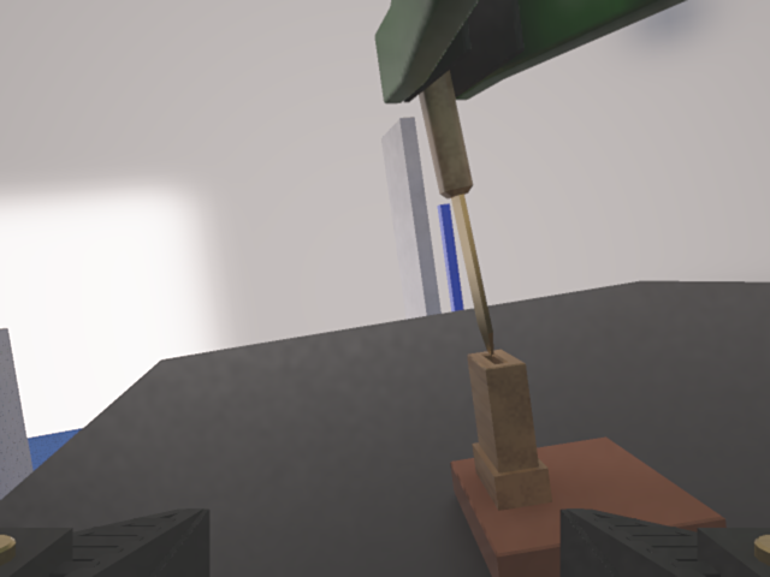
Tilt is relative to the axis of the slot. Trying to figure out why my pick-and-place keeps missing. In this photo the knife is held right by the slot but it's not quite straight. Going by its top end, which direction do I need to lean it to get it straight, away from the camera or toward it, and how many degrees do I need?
Away from the camera, 3.5°
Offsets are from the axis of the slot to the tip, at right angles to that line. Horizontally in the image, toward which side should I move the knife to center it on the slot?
The right.
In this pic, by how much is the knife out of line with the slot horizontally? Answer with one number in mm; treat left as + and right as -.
+0.9 mm
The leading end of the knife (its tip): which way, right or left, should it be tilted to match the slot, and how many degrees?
Left, 4.2°
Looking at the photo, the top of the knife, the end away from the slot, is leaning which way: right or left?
left
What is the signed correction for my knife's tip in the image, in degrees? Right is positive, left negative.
-4.2°
